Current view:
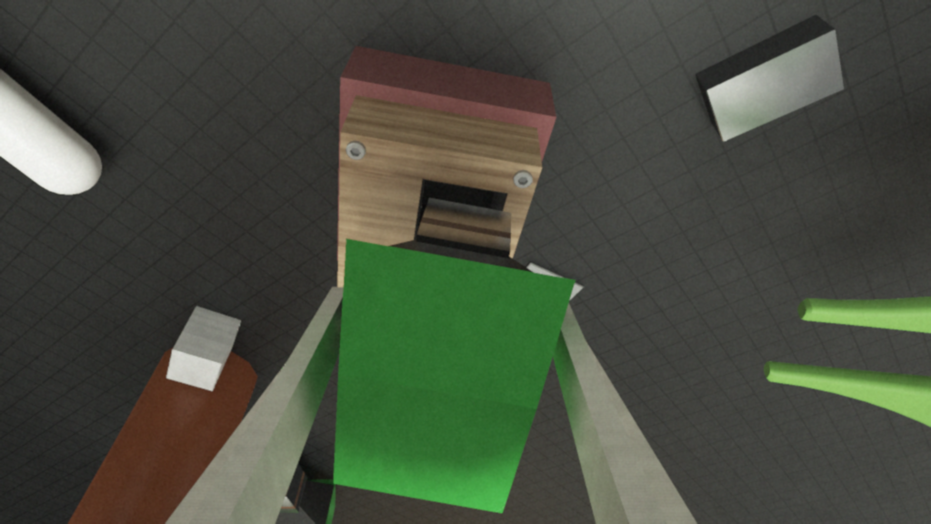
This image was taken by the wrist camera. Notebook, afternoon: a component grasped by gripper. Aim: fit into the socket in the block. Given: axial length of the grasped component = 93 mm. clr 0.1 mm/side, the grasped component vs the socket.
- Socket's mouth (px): (458, 219)
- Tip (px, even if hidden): (464, 239)
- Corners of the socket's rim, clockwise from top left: (424, 181), (504, 195), (488, 253), (415, 242)
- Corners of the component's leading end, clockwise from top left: (431, 198), (508, 212), (494, 277), (422, 263)
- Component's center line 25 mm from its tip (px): (457, 276)
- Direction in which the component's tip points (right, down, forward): [0.08, -0.52, 0.85]
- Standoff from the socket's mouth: 11 mm
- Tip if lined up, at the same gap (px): (456, 237)
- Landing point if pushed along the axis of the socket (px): (465, 220)

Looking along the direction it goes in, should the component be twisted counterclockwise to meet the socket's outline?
No.

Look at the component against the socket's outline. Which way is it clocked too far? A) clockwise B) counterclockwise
B

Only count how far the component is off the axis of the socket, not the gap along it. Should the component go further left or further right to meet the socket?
left

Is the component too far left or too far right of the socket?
right

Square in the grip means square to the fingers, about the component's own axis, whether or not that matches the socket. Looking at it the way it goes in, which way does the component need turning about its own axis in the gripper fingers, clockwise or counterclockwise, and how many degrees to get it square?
9.2° counterclockwise

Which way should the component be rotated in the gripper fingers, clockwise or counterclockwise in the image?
Counterclockwise

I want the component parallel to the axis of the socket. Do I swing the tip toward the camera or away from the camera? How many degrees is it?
Toward, 11.5°

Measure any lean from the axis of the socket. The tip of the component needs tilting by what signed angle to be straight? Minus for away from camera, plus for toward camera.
+11.5°

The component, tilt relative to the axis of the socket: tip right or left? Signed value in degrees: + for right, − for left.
3.4

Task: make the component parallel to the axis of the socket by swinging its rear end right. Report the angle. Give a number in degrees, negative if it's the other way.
3.4
